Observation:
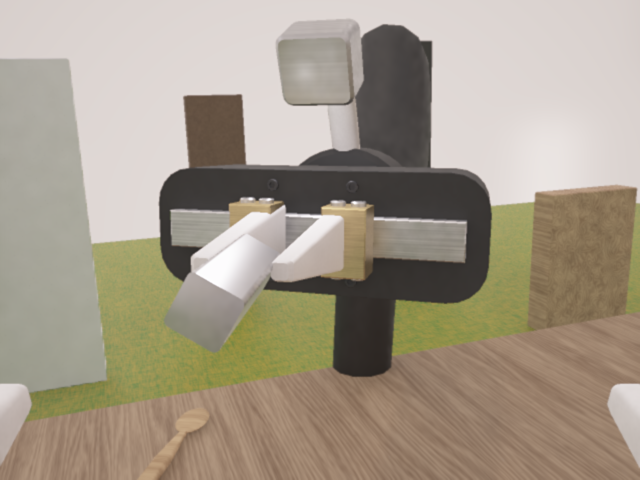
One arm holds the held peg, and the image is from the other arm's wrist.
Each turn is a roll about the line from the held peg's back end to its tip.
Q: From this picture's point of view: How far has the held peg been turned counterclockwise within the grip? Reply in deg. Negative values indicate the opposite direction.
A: -30
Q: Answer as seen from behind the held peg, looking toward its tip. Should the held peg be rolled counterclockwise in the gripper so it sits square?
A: no
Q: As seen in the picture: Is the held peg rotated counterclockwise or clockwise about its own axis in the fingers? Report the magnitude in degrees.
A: clockwise, 30°
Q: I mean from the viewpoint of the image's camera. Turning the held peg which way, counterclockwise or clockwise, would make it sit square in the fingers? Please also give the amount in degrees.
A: counterclockwise, 30°
